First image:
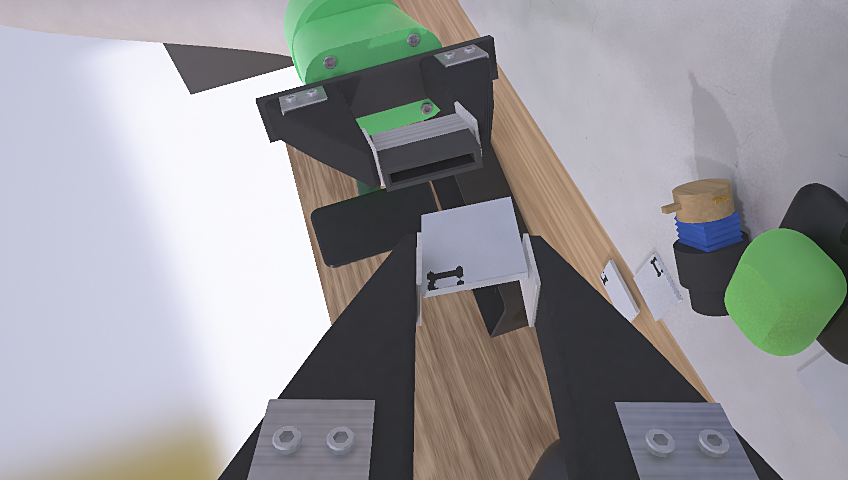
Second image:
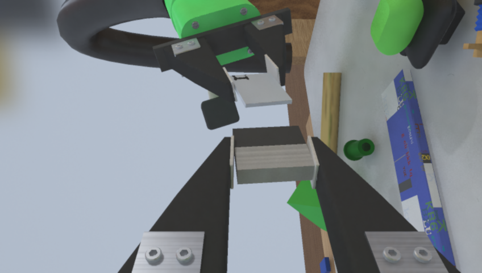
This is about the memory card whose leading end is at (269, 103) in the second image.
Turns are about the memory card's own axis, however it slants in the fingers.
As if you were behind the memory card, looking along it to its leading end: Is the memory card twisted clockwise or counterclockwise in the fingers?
Counterclockwise
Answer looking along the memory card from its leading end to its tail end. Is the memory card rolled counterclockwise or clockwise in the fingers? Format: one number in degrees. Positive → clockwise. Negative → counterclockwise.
14.6
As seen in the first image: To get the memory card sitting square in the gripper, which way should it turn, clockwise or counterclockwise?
Clockwise
